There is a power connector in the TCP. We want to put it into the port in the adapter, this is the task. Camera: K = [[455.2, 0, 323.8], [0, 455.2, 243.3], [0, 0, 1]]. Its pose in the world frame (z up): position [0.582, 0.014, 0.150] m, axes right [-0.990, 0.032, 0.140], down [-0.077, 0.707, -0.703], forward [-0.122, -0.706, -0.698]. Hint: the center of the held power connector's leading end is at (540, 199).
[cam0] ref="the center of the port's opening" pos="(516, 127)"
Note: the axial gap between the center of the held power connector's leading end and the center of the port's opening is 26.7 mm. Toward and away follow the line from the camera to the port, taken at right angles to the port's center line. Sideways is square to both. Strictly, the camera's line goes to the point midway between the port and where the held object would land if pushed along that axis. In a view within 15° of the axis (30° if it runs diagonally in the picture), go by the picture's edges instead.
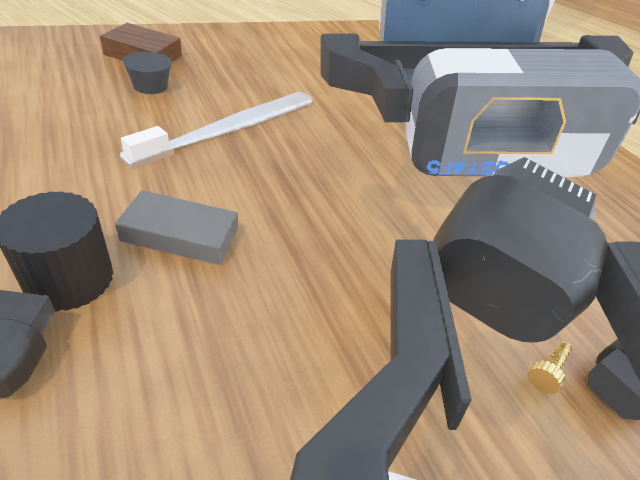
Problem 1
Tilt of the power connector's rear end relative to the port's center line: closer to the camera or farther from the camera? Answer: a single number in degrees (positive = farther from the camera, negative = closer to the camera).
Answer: -22

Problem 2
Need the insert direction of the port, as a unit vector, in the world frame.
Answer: [-0.04, -1.00, 0.01]

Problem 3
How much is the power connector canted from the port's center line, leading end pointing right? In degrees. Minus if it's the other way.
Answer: 23

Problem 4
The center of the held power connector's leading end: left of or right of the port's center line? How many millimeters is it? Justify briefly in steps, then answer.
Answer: Leading end at (540, 199), port at (516, 127)
Gap along the axis ≈ 26.7 mm
Pushed straight in, it lands at (505, 131)
Its miss has a component of 11.7 px left
Scale that way ≈ 4.48 px/mm
Offset = 11.7 / 4.48 = 2.6 mm
So: 2.6 mm left

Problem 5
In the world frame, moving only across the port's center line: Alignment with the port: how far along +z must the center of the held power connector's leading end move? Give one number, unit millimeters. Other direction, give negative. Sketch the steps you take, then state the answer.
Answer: Move right ≈ 2.6 mm, along [-0.71, 0.04, 0.71]
Move farther from the camera ≈ 0.5 mm, along [-0.71, 0.03, -0.71]
z: 2.6 × 0.71 + 0.5 × -0.71 = 1.5 mm
So: 1.5

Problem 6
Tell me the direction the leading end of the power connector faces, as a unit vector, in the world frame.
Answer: [-0.56, -0.82, 0.04]

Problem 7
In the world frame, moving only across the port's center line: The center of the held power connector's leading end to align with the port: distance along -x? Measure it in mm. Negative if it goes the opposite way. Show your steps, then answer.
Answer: Move right ≈ 2.6 mm, along [-0.71, 0.04, 0.71]
Move farther from the camera ≈ 0.5 mm, along [-0.71, 0.03, -0.71]
x: 2.6 × -0.71 + 0.5 × -0.71 = -2.2 mm
So: 2.2

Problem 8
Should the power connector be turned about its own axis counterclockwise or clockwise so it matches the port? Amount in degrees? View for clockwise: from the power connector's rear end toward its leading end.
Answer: 13 deg counterclockwise

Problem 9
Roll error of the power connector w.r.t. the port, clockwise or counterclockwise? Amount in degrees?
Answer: 13 deg clockwise

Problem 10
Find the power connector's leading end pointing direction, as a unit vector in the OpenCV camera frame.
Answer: [0.54, -0.57, 0.62]

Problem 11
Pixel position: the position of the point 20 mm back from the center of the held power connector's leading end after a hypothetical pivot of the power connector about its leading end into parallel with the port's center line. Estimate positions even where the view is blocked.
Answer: (576, 272)
